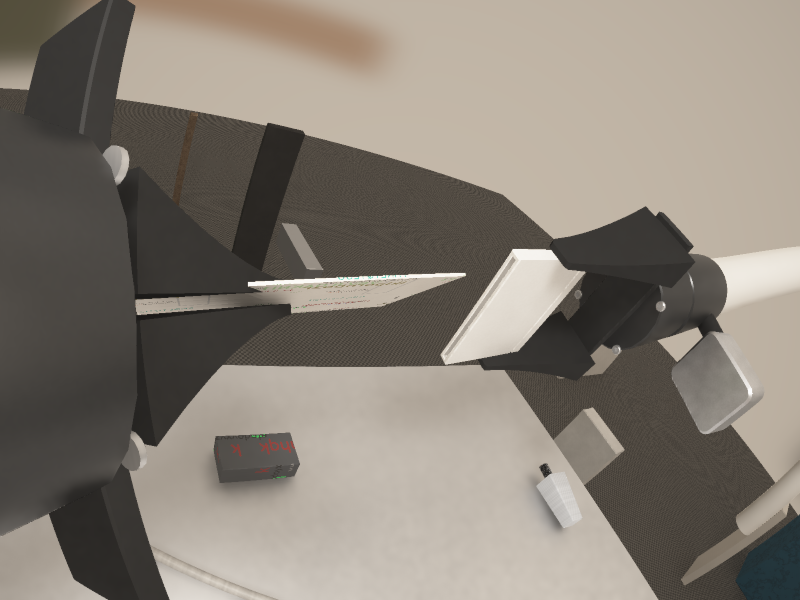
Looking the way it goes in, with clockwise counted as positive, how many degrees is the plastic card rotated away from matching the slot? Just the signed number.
+31
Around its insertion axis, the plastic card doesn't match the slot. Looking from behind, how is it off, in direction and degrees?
Clockwise by 31°
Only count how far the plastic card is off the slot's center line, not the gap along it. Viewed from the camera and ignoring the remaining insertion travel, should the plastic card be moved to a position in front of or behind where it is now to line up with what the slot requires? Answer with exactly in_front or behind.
in_front
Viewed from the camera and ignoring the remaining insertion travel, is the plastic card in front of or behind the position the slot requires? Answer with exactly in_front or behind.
behind
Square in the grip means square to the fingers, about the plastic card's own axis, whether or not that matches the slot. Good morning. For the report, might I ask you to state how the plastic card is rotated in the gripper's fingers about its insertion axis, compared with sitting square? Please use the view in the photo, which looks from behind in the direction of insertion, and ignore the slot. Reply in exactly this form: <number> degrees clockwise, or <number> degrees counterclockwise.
9 degrees counterclockwise
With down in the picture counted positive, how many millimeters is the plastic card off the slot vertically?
-8.9 mm
